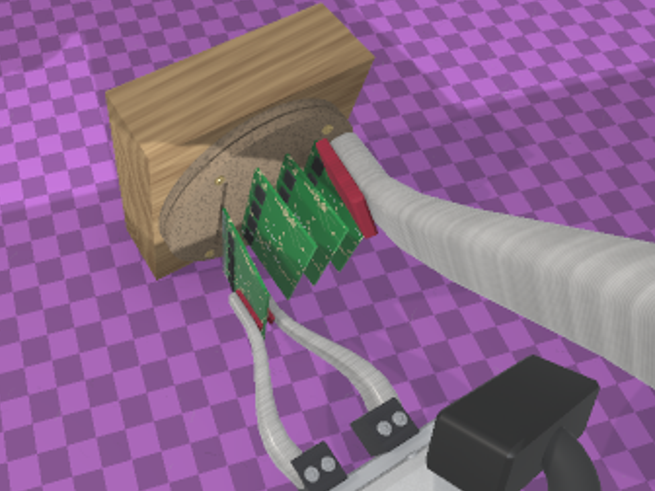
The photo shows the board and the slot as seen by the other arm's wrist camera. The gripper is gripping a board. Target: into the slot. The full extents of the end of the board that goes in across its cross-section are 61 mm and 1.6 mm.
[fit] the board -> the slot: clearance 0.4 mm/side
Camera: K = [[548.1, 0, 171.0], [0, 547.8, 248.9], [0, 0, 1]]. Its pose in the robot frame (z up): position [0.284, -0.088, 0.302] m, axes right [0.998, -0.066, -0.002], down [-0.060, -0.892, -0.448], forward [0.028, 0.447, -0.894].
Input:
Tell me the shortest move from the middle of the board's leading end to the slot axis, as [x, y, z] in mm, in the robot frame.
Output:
[-1.3, -0.6, 20.9]
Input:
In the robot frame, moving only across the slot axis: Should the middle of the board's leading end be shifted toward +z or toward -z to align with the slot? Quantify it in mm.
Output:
+z, 21 mm
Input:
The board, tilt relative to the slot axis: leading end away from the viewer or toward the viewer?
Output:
away
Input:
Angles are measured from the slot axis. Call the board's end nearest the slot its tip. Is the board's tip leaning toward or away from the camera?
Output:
It's leaning away from the camera.
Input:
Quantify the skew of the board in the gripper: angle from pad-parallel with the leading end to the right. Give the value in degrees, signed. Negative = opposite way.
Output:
9
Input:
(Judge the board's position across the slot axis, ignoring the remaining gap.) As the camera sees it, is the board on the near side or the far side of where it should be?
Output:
the far side
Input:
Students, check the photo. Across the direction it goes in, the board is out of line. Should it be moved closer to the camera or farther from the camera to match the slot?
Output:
Closer
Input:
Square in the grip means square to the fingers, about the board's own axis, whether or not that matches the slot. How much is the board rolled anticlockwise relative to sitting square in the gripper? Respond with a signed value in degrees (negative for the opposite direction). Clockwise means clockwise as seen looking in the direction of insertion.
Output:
-1
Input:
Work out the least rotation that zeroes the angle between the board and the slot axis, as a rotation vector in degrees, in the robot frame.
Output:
[7, 3, 10]
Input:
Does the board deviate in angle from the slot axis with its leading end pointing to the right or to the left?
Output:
right
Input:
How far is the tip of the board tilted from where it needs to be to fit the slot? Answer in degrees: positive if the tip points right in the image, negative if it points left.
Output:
+7°
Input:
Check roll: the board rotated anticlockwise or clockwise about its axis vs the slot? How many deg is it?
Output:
anticlockwise, 2°
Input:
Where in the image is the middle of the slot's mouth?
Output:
(220, 217)
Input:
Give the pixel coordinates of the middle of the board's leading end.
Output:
(224, 242)
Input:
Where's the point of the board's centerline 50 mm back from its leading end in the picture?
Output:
(263, 322)
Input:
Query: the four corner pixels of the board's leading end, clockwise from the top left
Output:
(221, 209), (224, 208), (226, 269), (223, 270)
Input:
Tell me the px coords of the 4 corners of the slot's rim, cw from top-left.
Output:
(223, 184), (228, 182), (218, 244), (214, 246)
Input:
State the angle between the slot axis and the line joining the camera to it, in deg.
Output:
67°
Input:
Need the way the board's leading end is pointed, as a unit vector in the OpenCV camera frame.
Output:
[-0.33, -0.78, 0.53]
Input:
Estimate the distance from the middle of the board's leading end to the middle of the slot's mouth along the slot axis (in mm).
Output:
4 mm
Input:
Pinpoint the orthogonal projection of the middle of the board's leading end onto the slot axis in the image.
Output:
(225, 224)
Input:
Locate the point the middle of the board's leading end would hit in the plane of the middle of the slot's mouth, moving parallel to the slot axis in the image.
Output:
(219, 235)
